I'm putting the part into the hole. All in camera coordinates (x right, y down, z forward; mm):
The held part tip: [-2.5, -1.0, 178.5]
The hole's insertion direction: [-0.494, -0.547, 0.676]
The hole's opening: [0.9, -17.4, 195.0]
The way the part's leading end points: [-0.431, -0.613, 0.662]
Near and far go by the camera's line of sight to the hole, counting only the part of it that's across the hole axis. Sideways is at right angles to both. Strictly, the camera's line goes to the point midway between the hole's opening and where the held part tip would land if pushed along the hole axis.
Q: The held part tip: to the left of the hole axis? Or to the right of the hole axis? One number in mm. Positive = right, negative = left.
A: -13
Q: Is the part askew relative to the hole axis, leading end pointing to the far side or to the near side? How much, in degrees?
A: Near side, 1°
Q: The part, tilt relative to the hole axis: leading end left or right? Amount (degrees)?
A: Right, 5°
